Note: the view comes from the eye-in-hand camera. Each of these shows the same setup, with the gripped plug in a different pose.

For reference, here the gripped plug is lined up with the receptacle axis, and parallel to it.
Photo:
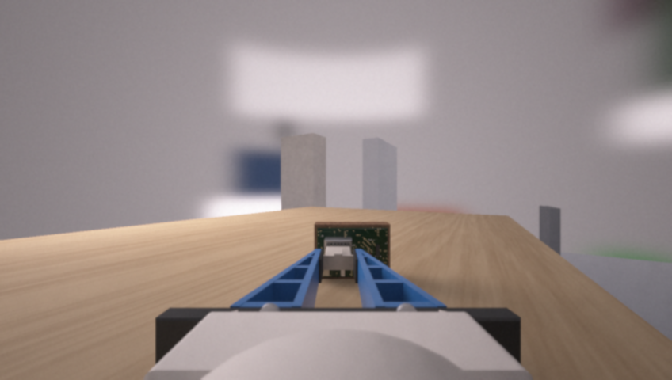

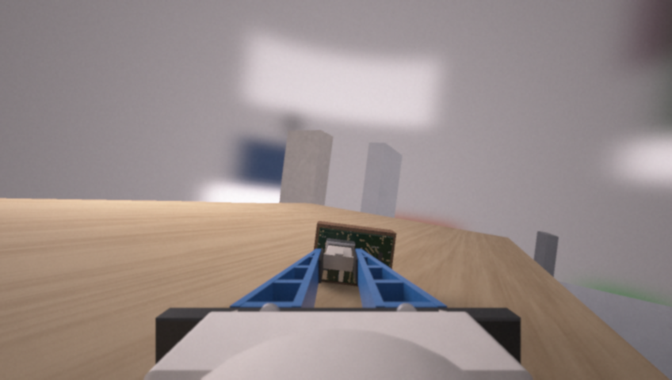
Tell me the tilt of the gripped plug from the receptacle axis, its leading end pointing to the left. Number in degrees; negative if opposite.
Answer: -2
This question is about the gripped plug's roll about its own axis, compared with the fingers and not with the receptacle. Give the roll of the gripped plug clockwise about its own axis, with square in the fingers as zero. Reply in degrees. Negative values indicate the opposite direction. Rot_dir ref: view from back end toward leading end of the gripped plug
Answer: 6
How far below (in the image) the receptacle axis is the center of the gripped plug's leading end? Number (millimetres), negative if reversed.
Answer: 0.0
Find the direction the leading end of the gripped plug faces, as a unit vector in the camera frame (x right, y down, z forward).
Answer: [0.04, 0.00, 1.00]

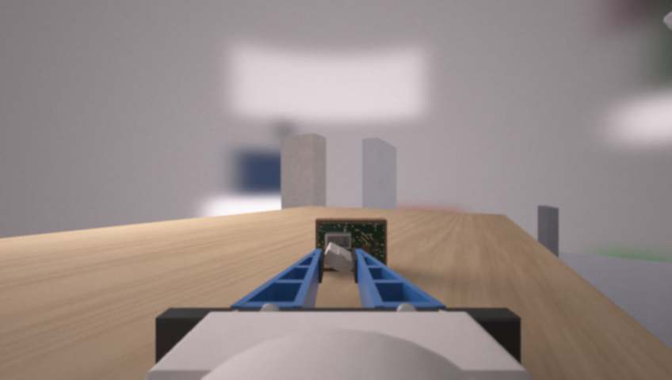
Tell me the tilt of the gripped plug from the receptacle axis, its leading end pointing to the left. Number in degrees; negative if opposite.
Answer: 0
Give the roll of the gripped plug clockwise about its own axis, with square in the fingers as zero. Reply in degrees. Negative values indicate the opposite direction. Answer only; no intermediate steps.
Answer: 27
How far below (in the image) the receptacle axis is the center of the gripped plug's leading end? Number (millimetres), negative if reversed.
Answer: 1.7
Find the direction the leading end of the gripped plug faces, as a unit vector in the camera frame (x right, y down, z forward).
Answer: [0.00, 0.00, 1.00]

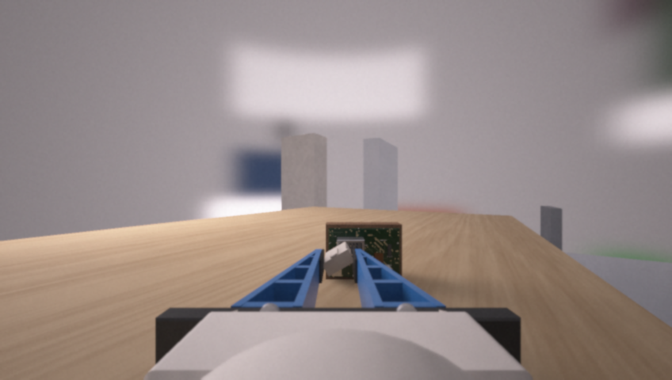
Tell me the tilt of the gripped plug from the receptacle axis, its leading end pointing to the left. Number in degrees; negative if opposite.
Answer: 0
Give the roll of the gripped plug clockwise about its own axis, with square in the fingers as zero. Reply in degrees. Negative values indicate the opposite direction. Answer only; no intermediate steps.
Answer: -30
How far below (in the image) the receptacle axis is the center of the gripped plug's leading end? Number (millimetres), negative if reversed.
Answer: -0.1
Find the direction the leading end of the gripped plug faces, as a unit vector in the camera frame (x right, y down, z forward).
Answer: [0.00, 0.00, 1.00]

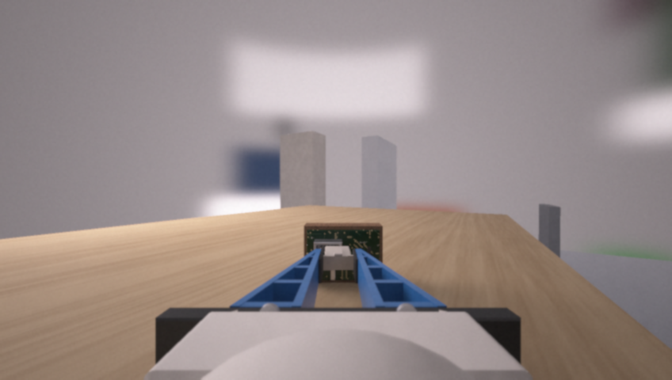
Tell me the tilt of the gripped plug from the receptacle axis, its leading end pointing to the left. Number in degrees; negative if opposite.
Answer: 2
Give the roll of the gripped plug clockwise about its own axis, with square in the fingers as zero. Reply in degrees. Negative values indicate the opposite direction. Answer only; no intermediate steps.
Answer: 0
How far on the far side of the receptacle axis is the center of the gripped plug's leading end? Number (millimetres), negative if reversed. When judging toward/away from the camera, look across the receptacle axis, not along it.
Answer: -1.2
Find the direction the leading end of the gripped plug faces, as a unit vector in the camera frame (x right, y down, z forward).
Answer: [-0.04, -0.01, 1.00]

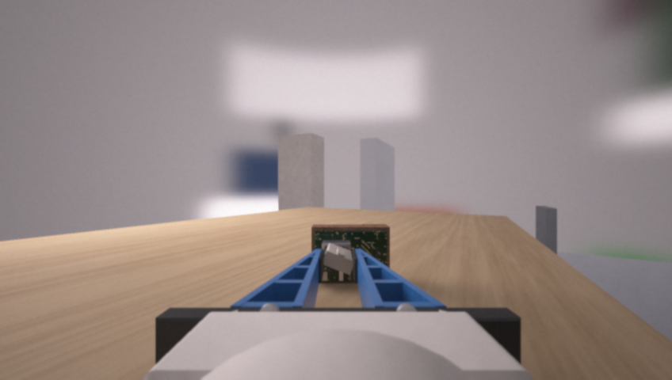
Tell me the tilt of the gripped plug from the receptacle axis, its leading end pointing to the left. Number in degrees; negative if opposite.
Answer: -1
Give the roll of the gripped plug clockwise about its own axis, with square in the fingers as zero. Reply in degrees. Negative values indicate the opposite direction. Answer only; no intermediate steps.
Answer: 21
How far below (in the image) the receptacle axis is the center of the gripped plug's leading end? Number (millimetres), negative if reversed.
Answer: -1.3
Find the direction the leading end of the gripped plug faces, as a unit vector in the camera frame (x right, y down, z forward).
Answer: [0.00, 0.00, 1.00]
